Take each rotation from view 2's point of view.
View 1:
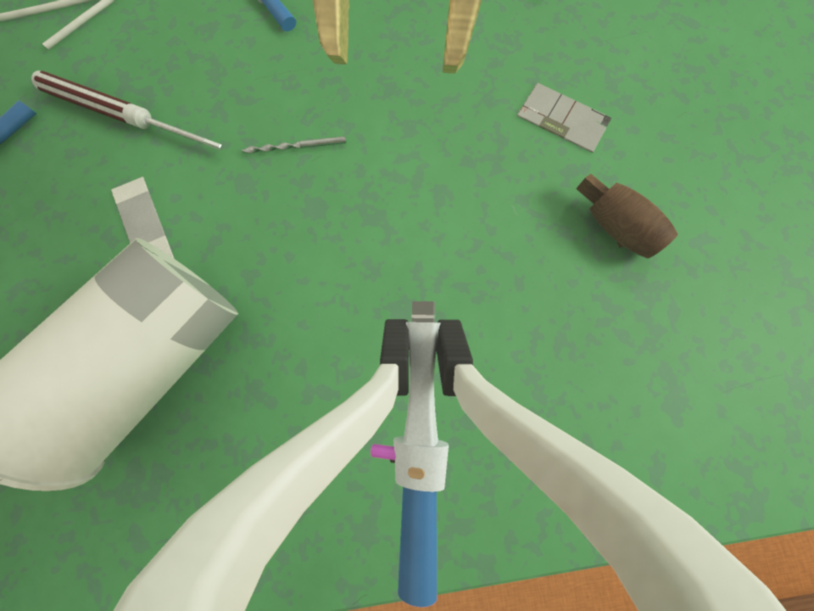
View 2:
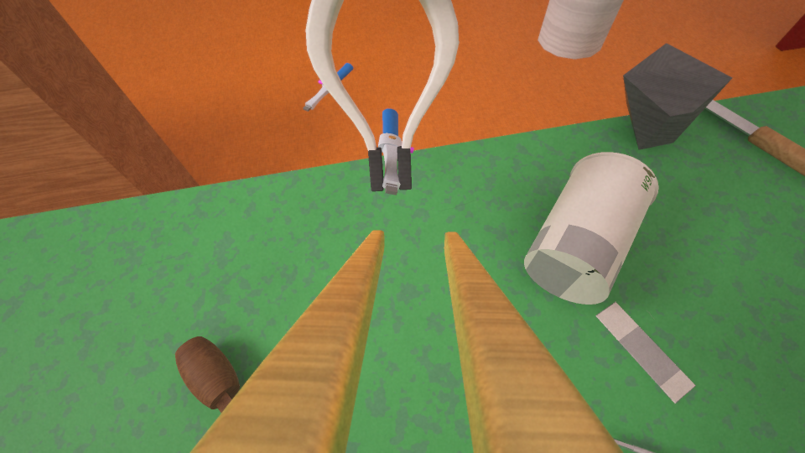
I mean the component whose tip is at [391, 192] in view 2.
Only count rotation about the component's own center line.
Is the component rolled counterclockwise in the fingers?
No
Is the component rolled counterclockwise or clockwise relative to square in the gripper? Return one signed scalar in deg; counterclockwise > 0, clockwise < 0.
-18
